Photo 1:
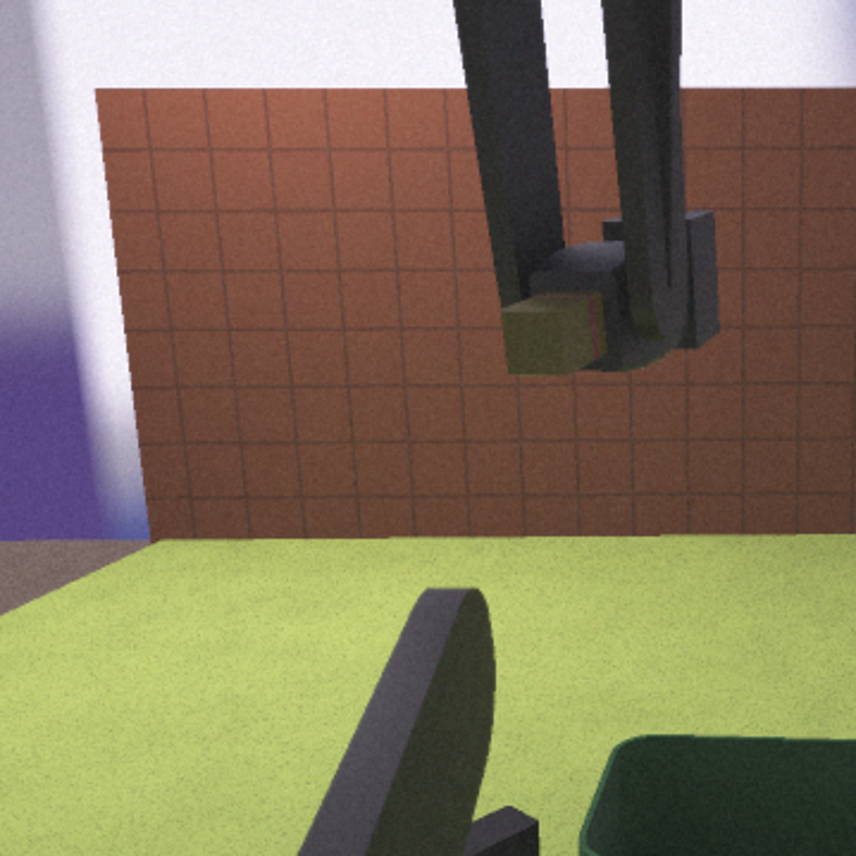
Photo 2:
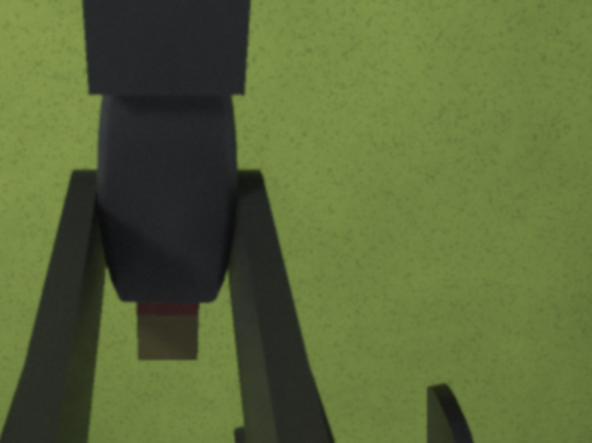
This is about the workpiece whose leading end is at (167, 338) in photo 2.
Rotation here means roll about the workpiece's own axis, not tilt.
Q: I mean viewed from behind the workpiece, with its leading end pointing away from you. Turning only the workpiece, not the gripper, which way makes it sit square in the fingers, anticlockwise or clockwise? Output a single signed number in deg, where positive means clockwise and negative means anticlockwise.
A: 0
